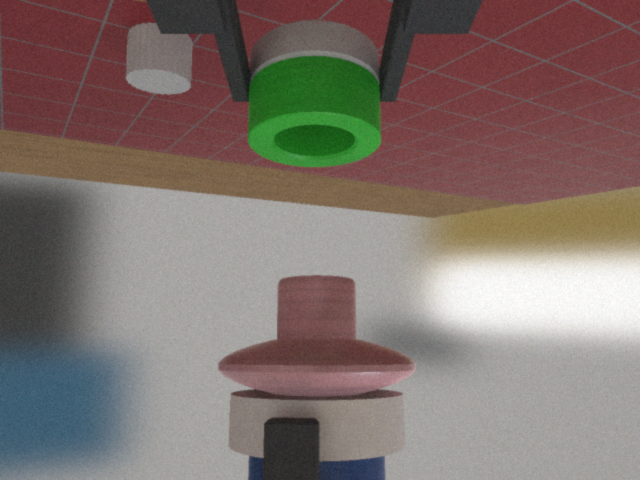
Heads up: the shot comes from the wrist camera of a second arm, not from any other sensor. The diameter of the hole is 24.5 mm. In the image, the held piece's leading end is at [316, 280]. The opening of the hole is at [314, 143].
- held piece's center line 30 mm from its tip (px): [316, 394]
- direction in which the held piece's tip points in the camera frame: [0.00, -0.97, 0.24]
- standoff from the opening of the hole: 42 mm
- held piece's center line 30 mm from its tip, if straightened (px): [316, 394]
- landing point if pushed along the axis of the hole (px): [316, 138]

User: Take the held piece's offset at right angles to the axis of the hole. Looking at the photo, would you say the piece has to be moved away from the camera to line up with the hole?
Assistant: Yes

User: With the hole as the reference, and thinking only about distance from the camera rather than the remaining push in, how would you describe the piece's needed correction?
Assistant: Further from the camera

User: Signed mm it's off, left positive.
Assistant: -1 mm

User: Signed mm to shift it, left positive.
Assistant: 1 mm

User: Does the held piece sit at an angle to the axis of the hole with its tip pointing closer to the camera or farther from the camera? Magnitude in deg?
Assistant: 0°
